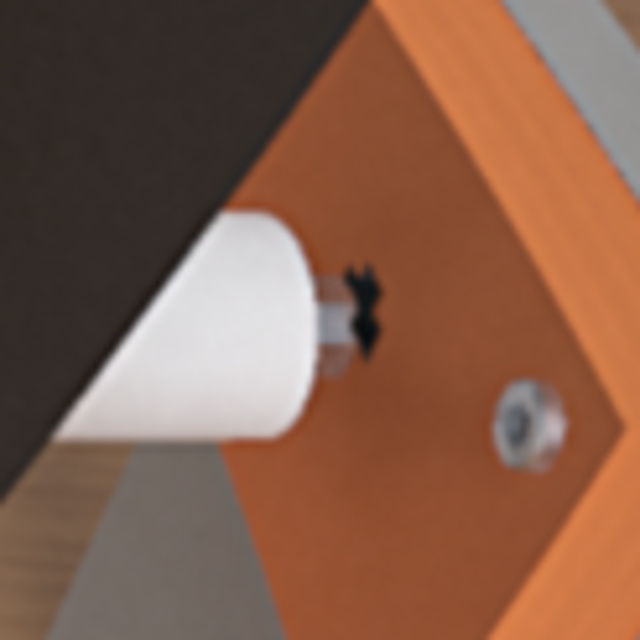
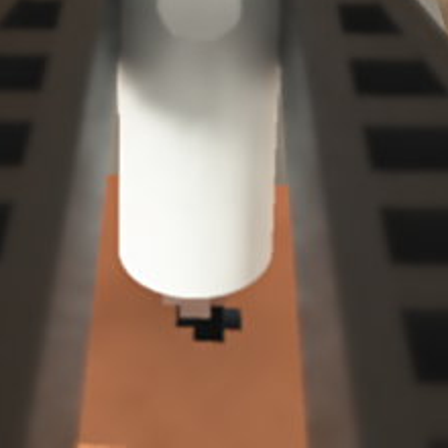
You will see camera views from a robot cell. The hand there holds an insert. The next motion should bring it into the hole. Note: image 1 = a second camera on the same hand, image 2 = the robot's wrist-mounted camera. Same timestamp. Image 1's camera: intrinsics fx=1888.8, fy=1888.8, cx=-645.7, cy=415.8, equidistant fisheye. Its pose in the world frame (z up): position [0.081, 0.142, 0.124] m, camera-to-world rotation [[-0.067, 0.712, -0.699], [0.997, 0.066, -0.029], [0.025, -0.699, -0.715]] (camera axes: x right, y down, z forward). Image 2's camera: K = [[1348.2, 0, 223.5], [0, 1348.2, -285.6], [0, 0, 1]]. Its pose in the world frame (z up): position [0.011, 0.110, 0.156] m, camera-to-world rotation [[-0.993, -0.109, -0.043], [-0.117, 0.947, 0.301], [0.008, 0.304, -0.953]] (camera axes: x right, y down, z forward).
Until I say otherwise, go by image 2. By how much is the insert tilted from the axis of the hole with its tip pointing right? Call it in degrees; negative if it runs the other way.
+4
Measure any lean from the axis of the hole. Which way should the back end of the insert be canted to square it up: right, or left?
It should be canted right.
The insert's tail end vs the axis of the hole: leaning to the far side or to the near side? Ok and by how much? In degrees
0°
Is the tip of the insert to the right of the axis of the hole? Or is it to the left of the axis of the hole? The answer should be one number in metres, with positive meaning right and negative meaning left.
-0.0014
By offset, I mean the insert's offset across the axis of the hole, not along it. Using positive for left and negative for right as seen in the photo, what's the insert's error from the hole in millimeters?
+1.4 mm
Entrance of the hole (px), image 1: (358, 312)
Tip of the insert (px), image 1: (332, 326)
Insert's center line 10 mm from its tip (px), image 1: (188, 324)
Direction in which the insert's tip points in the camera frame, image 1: [1.00, 0.00, 0.04]
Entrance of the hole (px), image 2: (208, 317)
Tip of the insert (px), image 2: (195, 294)
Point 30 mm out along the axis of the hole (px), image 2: (237, 26)
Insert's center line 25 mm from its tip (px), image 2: (199, 51)
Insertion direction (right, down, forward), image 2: [-0.08, 0.95, 0.30]
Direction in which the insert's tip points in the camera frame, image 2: [-0.02, 0.95, 0.30]
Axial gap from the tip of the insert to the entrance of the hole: 0.0024 m
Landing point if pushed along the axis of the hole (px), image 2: (193, 316)
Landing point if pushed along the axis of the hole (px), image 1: (366, 328)
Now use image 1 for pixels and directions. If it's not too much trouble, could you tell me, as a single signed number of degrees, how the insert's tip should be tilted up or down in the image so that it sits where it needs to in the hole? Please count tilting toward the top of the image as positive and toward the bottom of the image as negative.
-2°
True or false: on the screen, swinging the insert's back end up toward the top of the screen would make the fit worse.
False
